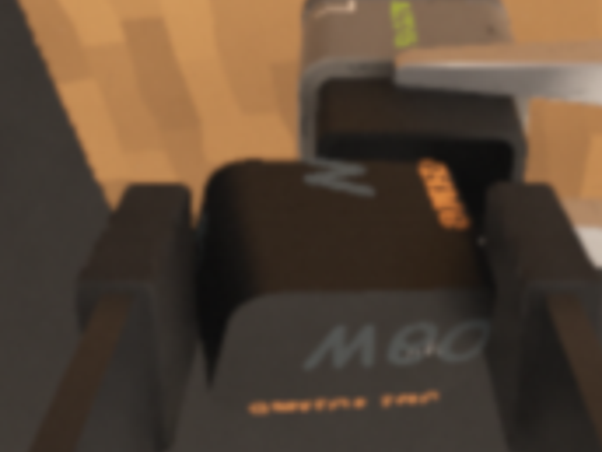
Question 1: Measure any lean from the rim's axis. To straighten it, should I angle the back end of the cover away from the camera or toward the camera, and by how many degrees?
Toward the camera, 11.8 degrees
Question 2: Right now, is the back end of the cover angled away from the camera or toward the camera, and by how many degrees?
Away from the camera, 11.8 degrees
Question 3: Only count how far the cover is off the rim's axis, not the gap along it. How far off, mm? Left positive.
16.8 mm
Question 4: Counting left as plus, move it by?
-16.8 mm
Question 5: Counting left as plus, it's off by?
16.8 mm
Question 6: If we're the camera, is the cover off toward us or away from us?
toward us
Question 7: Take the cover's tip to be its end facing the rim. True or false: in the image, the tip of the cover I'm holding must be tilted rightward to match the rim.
True
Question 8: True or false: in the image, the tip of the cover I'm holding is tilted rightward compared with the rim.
False
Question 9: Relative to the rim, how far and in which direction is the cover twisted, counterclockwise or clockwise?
It's twisted 13.5° clockwise.
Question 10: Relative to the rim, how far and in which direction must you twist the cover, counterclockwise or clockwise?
Twist it 13.5° counterclockwise.
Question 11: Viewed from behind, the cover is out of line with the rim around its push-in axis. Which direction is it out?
Clockwise
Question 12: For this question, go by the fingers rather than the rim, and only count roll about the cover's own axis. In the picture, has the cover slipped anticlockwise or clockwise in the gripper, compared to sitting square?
clockwise
